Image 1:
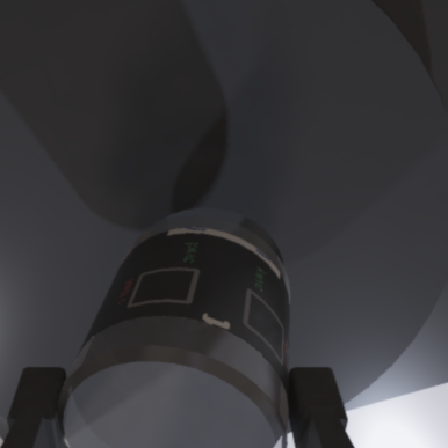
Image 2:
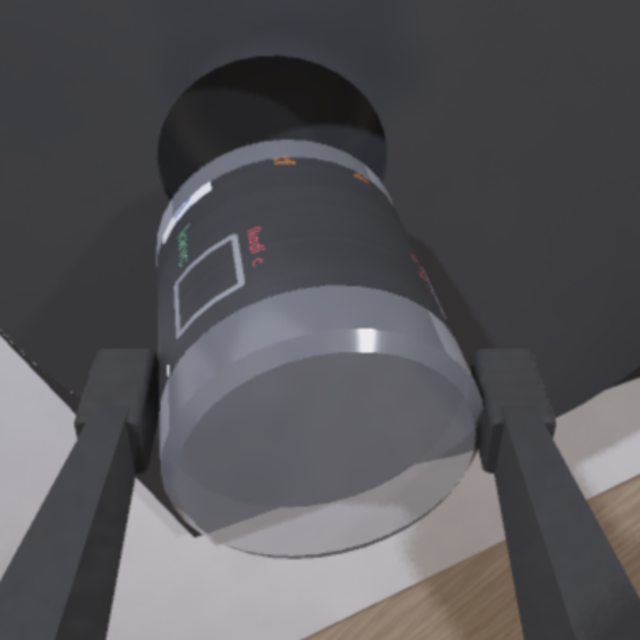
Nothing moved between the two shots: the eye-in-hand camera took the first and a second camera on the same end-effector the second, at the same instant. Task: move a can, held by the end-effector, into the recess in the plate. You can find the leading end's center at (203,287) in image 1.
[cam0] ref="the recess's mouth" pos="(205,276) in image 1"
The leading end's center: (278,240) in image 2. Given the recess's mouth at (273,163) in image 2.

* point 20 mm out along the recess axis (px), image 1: (205,317)
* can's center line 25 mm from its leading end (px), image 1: (190,346)
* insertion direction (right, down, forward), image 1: [0.05, -0.54, 0.84]
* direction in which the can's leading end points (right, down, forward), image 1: [0.17, -0.53, 0.83]
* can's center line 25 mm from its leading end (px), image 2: (297,325)
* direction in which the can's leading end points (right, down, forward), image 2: [-0.17, -0.53, 0.83]
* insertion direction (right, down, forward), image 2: [-0.05, -0.54, 0.84]
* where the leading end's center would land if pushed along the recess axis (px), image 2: (277,194)
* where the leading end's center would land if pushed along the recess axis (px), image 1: (204,255)
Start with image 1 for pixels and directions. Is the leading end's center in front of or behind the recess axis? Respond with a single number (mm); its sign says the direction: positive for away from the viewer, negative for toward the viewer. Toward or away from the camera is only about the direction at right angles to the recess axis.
-7.7
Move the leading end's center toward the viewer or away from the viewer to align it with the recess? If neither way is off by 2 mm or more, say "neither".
away
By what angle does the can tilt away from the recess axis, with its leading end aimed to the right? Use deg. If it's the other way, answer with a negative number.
7
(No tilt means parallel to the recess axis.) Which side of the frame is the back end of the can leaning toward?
Left
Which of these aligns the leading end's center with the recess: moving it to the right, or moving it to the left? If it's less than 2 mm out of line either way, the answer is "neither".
neither
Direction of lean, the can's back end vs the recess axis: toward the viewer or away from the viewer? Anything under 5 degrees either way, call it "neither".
neither
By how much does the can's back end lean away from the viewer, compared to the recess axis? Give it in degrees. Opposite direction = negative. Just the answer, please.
0
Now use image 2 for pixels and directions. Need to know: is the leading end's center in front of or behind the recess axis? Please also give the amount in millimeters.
7.7 mm behind
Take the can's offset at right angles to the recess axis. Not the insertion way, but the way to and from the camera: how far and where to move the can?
7.7 mm closer to the camera
